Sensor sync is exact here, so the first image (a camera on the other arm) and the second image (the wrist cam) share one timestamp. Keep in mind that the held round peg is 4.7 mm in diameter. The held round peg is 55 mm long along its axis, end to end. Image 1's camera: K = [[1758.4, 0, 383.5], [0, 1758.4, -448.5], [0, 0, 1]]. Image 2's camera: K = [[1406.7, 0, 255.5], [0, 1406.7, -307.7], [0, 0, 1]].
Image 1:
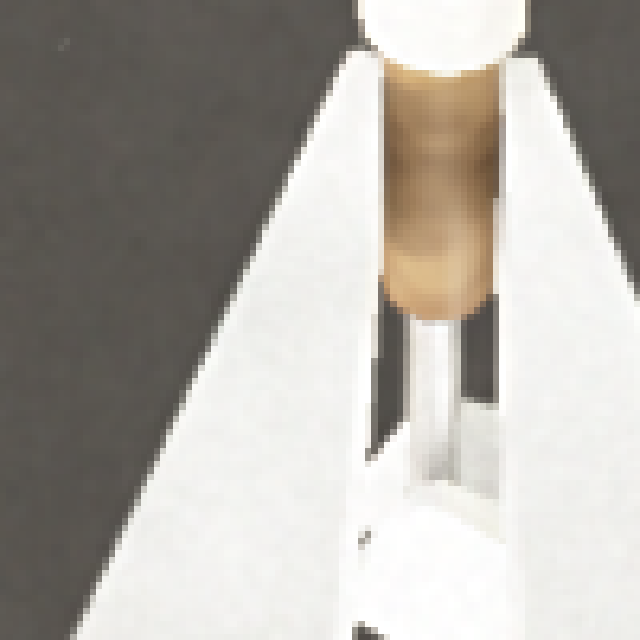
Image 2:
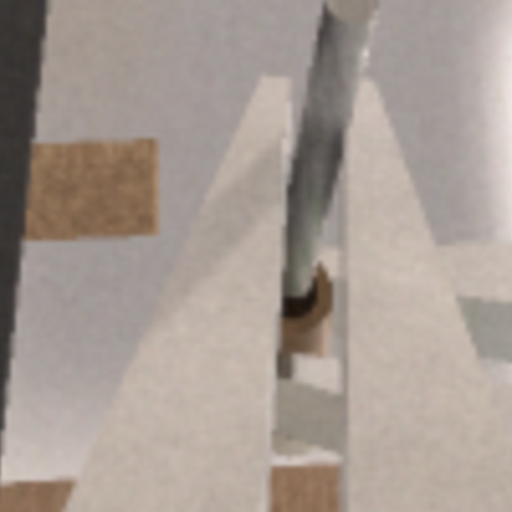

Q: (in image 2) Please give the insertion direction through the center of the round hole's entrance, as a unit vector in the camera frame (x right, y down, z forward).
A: [0.01, 0.72, 0.69]
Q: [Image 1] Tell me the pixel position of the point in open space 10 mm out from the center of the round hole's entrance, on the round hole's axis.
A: [436, 356]
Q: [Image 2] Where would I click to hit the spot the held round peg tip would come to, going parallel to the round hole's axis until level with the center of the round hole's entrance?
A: [291, 290]
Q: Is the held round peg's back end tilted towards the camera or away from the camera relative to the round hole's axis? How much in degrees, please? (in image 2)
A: 0 deg
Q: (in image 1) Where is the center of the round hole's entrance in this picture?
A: [438, 273]
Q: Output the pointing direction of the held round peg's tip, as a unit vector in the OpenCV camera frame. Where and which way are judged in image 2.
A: [-0.08, 0.72, 0.69]
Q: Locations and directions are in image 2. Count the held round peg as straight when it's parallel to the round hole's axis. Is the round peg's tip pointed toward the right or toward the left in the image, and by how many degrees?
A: Toward the left, 5°
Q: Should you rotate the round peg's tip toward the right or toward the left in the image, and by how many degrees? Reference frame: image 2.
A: Toward the right, 5°
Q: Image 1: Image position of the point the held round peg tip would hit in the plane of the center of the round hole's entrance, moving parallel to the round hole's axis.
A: [435, 273]
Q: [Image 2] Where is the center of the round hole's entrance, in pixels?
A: [291, 292]
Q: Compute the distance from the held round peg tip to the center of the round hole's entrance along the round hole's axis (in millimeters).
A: 3.4 mm
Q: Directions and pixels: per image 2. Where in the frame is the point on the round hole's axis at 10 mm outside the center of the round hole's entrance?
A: [291, 252]
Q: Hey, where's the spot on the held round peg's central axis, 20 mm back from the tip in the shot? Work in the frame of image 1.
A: [431, 477]
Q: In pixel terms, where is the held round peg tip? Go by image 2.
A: [291, 277]
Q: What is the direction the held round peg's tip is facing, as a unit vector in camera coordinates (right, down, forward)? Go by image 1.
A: [0.01, -0.93, -0.36]
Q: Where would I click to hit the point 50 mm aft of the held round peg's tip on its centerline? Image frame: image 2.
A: [345, 30]
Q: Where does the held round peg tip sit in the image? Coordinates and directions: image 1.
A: [434, 302]
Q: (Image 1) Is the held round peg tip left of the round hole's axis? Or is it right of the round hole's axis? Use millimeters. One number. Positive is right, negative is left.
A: -0.2
